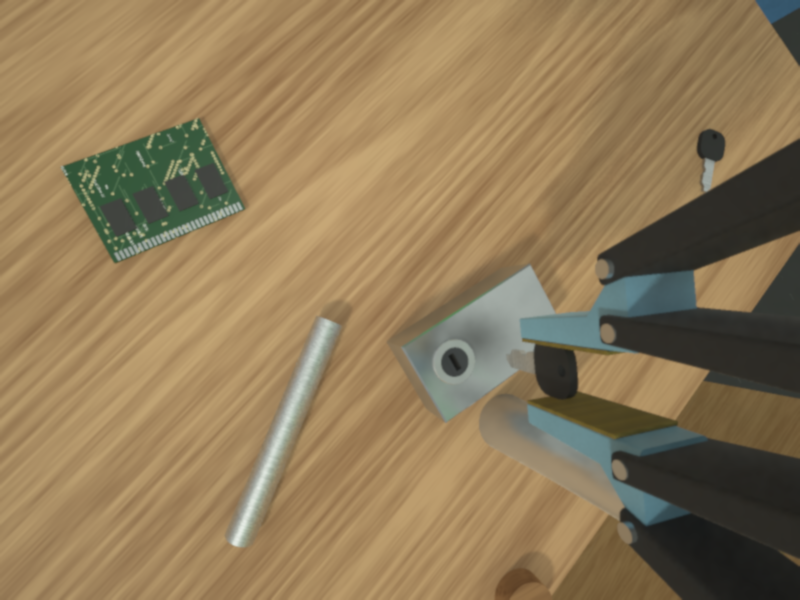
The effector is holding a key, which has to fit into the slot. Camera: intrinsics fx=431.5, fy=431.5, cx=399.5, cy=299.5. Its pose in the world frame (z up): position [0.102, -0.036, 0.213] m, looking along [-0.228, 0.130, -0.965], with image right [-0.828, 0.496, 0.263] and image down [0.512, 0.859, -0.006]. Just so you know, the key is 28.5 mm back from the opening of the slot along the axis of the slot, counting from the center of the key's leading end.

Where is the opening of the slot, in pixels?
(454, 362)
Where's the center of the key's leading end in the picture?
(508, 356)
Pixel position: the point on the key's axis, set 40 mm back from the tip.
(572, 372)
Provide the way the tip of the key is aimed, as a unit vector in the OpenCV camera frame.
[-0.26, 0.00, 0.97]
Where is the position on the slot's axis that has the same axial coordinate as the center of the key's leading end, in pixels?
(482, 371)
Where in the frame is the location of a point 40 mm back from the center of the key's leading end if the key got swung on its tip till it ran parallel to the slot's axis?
(573, 371)
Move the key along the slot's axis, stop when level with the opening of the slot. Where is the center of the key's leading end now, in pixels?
(477, 349)
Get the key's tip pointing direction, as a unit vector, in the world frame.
[-0.01, 0.00, -1.00]
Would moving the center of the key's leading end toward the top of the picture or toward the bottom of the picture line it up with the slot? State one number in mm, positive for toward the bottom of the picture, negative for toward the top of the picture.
8.7
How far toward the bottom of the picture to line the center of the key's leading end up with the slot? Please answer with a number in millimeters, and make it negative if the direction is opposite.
8.7
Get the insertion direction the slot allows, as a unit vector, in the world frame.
[0.00, 0.00, -1.00]
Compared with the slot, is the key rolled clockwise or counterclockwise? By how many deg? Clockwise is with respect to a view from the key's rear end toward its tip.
clockwise, 25°
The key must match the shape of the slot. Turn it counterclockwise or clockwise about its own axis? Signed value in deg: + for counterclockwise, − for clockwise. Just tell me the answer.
25
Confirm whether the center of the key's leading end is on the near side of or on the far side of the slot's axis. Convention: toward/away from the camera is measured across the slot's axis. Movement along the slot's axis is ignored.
far side
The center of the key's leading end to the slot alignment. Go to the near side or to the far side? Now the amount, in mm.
near side, 9.4 mm
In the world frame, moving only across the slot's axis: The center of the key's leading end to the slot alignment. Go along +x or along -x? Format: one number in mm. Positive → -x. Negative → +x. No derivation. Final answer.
-12.8
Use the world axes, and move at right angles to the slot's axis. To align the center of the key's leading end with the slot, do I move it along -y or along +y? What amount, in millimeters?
-y, 1.1 mm
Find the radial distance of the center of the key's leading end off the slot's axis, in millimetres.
12.8 mm
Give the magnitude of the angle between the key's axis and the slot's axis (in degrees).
0°
